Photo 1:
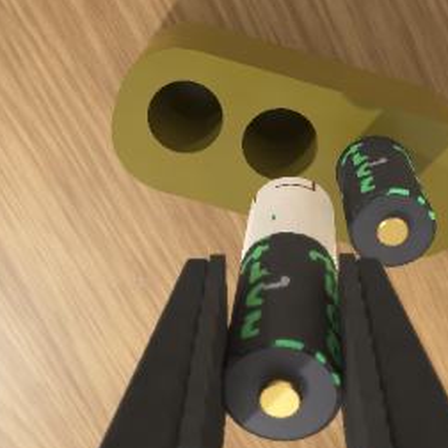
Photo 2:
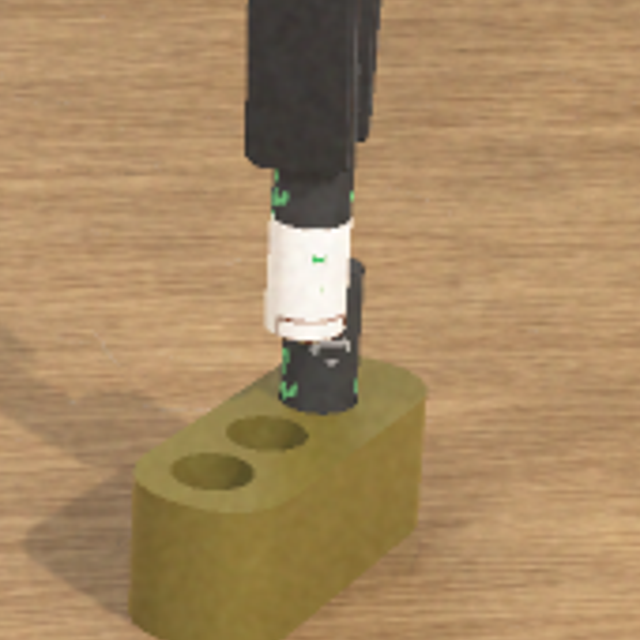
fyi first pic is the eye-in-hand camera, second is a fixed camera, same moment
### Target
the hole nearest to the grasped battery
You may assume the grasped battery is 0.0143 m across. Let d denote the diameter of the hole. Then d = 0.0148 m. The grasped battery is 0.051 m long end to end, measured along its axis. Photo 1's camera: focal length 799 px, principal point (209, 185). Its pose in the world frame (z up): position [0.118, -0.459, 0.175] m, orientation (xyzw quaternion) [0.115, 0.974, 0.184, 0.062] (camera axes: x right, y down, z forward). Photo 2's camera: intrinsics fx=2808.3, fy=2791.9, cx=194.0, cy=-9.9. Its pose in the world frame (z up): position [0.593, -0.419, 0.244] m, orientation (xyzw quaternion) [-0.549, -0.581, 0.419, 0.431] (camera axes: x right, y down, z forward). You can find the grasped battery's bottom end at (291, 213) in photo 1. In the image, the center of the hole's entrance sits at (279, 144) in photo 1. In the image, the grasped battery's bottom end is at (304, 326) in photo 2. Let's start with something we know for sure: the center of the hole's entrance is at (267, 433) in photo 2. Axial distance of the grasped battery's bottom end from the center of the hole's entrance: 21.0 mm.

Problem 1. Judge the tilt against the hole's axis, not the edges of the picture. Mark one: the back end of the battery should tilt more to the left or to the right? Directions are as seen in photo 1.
right

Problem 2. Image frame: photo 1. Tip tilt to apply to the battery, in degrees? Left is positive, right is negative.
+3°

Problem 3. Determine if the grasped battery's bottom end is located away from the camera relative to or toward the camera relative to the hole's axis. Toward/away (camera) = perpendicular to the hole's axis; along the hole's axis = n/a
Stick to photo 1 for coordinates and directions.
Away

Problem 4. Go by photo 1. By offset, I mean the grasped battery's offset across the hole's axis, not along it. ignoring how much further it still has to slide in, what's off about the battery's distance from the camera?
it's too far

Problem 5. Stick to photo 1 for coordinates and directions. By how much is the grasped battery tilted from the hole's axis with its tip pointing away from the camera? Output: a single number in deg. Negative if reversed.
-1
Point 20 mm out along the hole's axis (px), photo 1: (280, 182)
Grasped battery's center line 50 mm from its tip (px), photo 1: (280, 394)
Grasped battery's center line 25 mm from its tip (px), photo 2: (312, 197)
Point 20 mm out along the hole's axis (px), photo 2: (272, 331)
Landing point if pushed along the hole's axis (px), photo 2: (298, 433)
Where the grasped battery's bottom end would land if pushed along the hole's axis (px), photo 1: (290, 170)

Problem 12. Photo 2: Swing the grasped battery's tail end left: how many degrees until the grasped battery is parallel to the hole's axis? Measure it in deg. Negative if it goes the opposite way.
0
